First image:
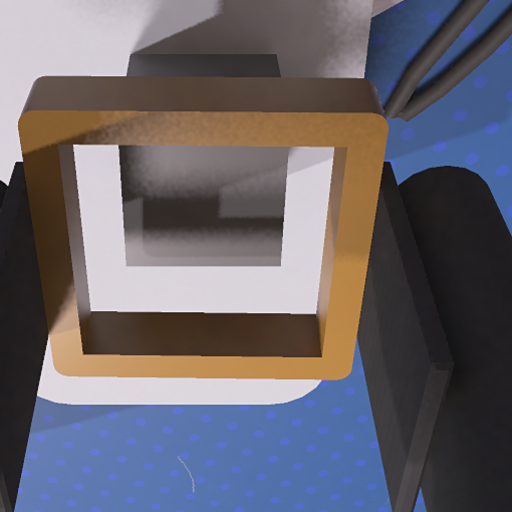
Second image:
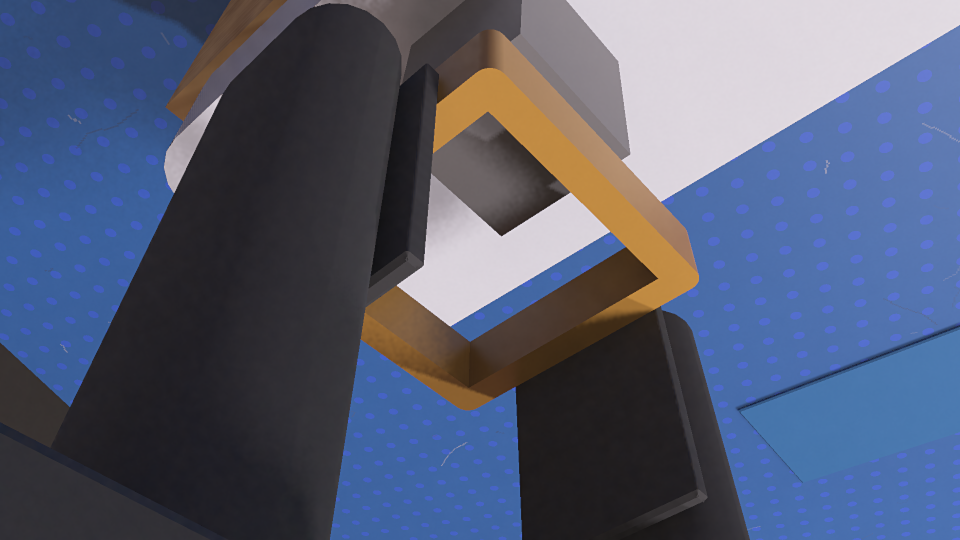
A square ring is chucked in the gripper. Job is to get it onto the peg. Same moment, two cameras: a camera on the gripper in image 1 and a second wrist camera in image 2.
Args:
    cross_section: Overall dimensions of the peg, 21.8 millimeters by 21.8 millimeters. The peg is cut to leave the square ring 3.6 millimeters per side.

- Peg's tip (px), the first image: [203, 199]
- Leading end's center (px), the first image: [203, 219]
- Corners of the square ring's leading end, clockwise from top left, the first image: [29, 74], [378, 76], [342, 335], [64, 332]
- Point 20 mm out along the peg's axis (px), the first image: [204, 290]
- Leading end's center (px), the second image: [478, 224]
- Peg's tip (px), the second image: [510, 145]
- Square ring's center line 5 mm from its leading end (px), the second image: [477, 251]
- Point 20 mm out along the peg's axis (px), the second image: [504, 248]
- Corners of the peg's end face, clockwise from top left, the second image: [389, 135], [520, 33], [630, 154], [501, 236]
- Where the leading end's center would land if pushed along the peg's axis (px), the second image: [483, 164]
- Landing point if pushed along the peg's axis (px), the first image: [203, 169]
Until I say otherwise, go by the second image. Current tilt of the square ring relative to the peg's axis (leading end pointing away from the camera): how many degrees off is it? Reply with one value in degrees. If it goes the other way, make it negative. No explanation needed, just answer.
1
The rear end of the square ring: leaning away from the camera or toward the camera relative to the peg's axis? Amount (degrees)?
1° toward
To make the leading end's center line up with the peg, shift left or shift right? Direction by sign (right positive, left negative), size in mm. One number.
3.2
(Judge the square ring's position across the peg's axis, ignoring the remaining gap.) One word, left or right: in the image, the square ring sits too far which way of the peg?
left
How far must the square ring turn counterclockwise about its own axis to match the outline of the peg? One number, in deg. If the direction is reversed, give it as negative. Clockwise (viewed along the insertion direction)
0
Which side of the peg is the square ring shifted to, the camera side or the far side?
The far side, 3.3 mm.
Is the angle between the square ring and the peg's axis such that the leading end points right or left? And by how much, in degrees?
2° left
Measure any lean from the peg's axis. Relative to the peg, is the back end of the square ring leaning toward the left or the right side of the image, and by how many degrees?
Toward the right side, 2 degrees
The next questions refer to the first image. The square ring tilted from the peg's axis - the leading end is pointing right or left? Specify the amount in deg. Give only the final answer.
1° right
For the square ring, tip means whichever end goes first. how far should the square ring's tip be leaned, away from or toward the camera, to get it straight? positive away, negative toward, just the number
+2°
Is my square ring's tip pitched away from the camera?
No.
